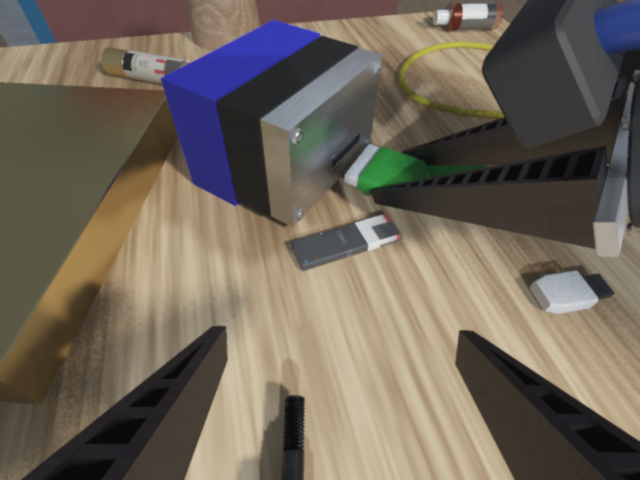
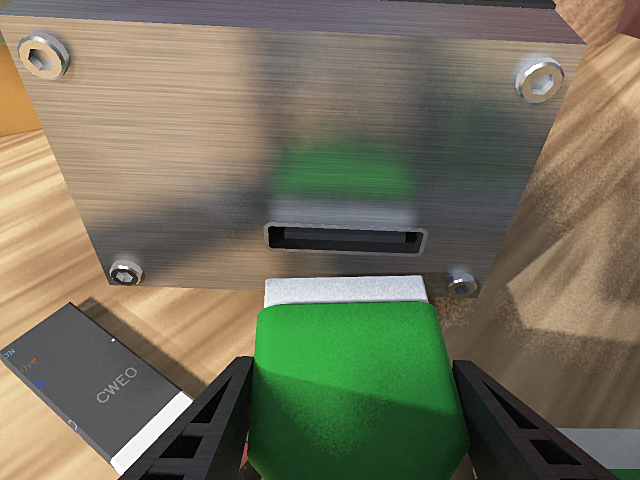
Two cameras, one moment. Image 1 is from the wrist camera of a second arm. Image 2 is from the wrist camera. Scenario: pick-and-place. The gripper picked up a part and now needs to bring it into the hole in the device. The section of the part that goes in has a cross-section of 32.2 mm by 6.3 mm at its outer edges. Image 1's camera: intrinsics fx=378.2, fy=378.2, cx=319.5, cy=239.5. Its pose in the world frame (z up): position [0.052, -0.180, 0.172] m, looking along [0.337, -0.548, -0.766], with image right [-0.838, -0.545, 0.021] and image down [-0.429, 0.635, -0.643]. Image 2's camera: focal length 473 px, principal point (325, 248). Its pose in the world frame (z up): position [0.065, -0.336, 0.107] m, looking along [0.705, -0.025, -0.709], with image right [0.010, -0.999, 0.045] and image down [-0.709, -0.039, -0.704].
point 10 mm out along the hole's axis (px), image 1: (361, 155)

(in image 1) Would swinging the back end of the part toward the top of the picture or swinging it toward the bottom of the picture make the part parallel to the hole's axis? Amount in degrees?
down, 2°
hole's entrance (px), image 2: (345, 240)
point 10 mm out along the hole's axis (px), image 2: (346, 275)
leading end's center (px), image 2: (343, 286)
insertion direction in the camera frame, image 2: [0.01, -0.71, 0.70]

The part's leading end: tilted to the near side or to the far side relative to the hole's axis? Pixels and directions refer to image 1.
near side

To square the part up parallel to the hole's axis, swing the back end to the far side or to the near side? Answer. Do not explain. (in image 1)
near side
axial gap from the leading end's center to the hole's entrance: 8 mm
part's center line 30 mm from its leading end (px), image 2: (356, 426)
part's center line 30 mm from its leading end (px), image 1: (404, 180)

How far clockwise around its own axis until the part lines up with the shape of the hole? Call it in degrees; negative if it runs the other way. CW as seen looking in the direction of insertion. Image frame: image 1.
2
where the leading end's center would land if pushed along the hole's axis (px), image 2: (343, 259)
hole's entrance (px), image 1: (346, 149)

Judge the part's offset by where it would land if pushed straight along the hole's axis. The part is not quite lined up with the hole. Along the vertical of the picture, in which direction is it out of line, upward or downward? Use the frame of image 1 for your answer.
Downward

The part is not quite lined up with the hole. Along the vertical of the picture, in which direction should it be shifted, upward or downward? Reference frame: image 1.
Upward
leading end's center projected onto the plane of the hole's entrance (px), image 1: (345, 157)

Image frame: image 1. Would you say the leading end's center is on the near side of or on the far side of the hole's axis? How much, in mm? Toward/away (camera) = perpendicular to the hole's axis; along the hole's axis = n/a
far side, 4 mm

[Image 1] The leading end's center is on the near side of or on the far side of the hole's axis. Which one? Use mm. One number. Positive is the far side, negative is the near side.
4
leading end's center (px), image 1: (357, 162)
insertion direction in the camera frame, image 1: [-0.84, -0.43, 0.34]
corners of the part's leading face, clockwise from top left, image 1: (369, 143), (368, 151), (344, 182), (344, 174)

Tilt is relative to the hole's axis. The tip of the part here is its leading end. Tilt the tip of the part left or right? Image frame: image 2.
Right
